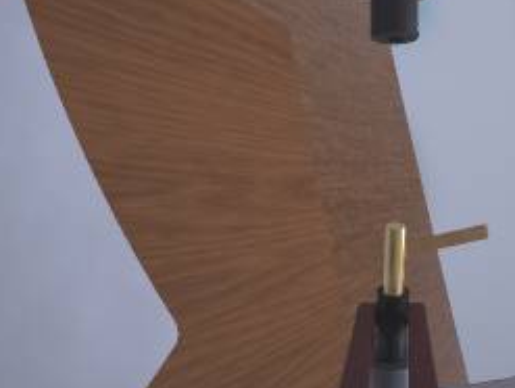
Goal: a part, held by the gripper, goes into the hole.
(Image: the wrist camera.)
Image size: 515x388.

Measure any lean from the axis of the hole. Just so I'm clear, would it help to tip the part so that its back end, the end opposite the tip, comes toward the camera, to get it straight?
Yes
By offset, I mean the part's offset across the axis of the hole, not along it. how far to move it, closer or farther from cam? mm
farther, 3.5 mm
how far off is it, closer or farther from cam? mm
closer, 3.5 mm
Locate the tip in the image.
(396, 225)
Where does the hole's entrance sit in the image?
(394, 39)
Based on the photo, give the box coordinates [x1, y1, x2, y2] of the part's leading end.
[385, 222, 406, 229]
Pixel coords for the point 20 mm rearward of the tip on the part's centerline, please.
(391, 320)
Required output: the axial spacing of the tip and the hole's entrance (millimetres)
35.4
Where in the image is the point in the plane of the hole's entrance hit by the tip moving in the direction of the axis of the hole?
(394, 34)
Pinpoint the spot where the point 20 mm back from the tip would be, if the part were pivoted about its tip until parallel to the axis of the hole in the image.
(397, 330)
